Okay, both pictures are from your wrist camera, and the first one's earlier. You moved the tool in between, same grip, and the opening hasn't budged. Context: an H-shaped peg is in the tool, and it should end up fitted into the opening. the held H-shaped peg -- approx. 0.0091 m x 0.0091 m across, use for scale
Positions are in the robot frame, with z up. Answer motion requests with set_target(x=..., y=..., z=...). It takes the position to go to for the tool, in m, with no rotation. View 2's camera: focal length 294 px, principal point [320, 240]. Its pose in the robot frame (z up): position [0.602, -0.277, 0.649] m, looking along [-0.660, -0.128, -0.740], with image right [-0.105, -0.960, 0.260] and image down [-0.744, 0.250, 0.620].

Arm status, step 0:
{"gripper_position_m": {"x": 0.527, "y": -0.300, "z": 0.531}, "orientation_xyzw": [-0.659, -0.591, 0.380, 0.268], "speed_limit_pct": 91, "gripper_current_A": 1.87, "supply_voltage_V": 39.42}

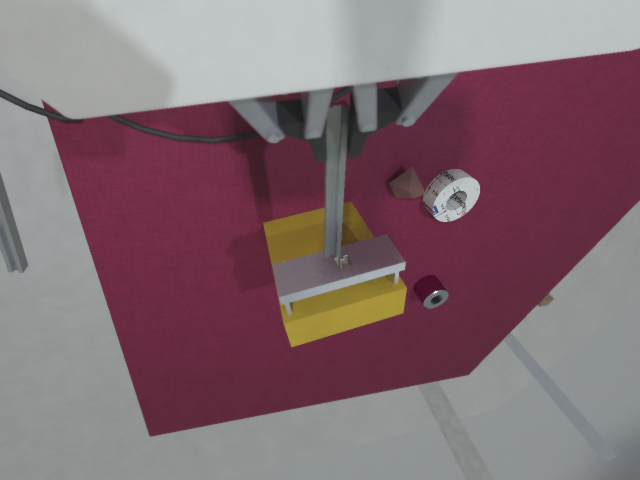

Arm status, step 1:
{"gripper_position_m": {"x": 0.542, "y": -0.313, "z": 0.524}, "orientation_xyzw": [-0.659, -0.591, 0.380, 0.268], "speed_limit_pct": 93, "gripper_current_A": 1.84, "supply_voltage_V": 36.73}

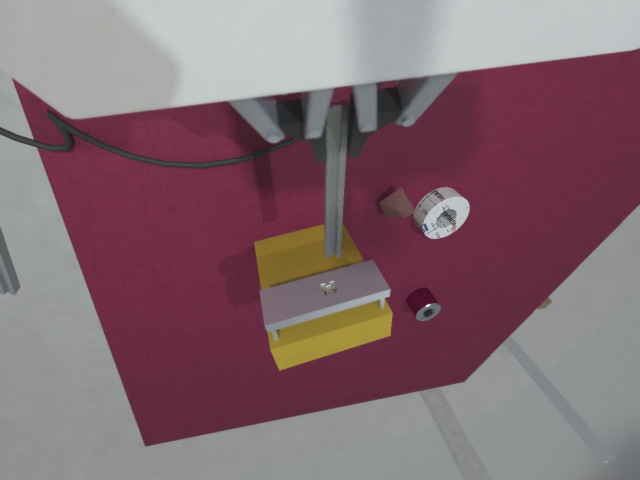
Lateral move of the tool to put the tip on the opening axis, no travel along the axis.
set_target(x=0.542, y=-0.308, z=0.524)
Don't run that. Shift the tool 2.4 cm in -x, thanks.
set_target(x=0.518, y=-0.313, z=0.524)
